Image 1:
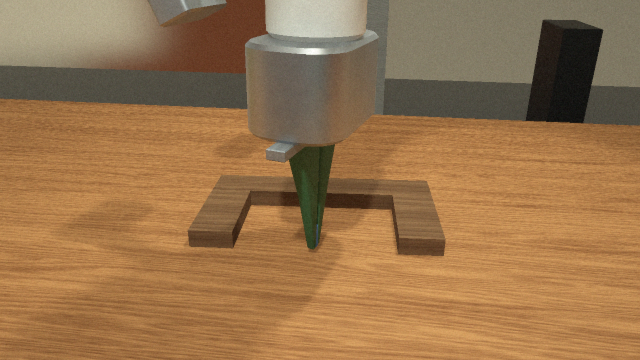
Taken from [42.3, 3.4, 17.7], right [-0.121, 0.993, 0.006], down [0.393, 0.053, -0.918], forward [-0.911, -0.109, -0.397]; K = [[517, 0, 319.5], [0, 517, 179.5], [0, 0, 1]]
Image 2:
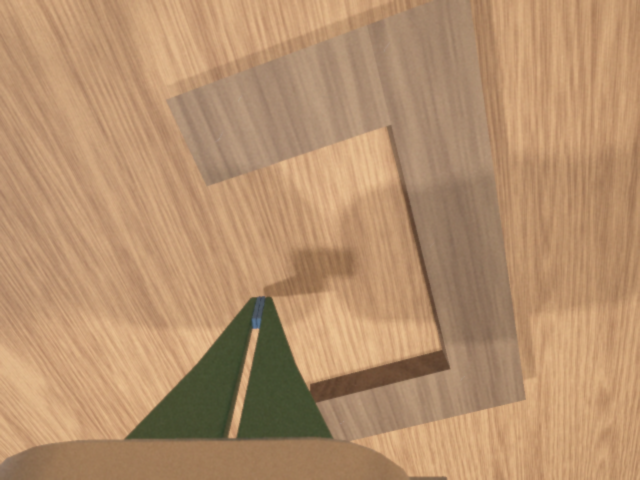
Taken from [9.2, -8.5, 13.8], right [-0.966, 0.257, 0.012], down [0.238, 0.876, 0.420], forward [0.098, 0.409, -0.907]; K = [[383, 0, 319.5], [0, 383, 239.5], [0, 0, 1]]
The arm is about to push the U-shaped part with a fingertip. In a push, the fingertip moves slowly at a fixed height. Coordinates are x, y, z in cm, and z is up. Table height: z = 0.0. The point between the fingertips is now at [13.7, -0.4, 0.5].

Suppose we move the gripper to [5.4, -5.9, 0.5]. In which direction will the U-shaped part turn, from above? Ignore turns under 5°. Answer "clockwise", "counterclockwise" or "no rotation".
clockwise
